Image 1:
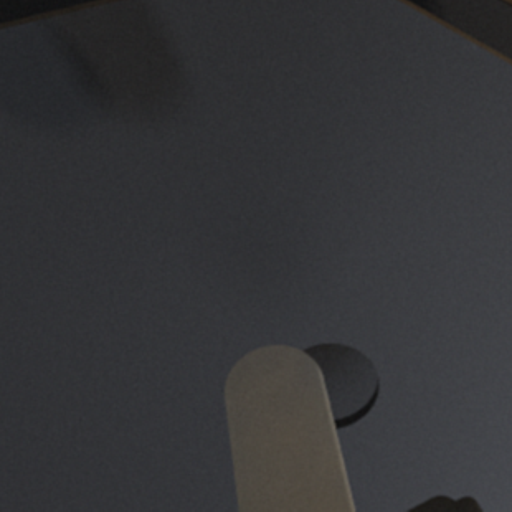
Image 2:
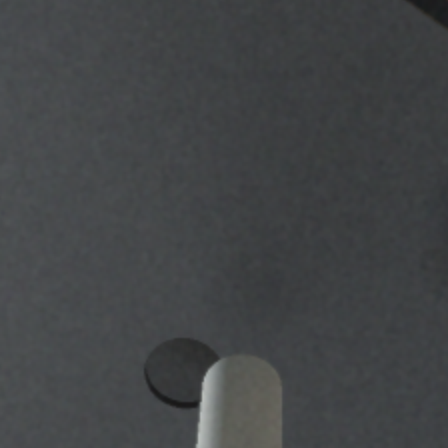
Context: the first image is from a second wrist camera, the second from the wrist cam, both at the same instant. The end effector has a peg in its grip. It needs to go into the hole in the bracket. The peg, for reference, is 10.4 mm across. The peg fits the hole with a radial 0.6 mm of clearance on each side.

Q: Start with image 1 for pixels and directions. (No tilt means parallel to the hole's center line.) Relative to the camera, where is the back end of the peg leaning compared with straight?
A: Toward the camera
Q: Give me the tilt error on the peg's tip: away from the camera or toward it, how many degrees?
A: Away from the camera, 2°
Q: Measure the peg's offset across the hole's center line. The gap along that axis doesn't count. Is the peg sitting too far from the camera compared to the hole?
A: No
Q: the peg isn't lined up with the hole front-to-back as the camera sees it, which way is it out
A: forward, toward the camera
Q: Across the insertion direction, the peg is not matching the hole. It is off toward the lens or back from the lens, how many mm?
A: Toward the lens, 9.4 mm.
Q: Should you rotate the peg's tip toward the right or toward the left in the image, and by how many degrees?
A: Toward the right, 4°
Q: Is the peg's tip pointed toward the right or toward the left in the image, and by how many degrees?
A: Toward the left, 4°
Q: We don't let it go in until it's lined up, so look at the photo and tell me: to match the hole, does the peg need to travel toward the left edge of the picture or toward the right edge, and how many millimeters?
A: Toward the right edge, 5.9 mm
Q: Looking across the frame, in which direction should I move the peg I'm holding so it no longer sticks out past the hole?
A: To the right.
